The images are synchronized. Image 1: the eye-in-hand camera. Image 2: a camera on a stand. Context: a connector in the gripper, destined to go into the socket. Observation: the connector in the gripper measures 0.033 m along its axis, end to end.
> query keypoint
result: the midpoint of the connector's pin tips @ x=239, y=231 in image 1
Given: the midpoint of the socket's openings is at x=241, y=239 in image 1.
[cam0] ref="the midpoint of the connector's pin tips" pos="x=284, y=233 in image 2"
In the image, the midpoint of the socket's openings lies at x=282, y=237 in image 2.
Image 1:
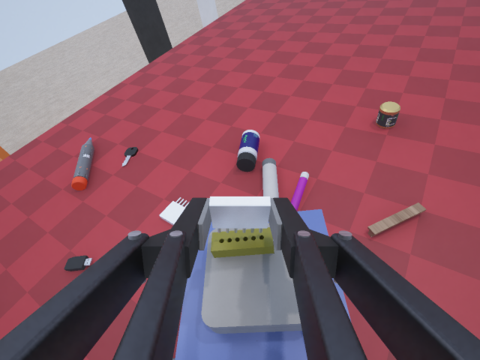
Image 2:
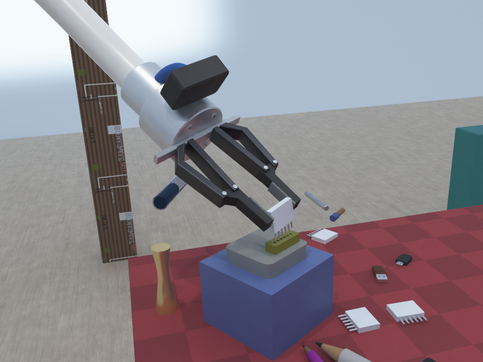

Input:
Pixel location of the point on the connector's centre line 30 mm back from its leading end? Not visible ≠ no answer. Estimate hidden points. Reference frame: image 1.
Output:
x=239, y=204
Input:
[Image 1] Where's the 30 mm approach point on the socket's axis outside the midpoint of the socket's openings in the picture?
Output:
x=232, y=211
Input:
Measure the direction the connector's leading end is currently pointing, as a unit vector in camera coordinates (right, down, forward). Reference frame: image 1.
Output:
[0.00, 0.63, 0.78]
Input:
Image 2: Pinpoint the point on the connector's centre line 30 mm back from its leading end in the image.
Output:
x=279, y=207
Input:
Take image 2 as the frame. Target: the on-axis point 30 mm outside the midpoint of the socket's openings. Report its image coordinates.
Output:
x=282, y=210
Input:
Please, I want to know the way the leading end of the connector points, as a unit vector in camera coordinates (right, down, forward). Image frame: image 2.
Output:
[0.19, 0.90, 0.40]
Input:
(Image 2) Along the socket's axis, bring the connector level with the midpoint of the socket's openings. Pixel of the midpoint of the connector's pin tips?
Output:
x=284, y=238
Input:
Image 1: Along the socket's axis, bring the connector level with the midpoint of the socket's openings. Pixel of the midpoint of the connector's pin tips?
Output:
x=241, y=236
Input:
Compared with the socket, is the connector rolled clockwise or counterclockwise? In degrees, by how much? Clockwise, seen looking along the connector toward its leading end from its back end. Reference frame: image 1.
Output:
0 deg
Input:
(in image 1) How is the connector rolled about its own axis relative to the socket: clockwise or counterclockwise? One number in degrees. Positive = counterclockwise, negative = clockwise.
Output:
0
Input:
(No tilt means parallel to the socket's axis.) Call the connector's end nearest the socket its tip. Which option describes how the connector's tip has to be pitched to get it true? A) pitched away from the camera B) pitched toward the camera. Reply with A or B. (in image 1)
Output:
B
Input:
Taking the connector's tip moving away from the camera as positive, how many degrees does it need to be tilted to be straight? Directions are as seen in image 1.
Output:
-6°
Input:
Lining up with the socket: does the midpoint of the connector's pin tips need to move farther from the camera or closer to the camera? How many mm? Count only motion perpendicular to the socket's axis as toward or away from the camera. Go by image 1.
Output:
closer, 2.0 mm
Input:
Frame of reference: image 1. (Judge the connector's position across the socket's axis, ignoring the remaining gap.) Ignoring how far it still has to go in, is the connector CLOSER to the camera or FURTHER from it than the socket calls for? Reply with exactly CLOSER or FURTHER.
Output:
FURTHER
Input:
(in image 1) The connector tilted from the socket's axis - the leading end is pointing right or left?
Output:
left
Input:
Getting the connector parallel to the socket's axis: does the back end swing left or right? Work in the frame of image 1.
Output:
left
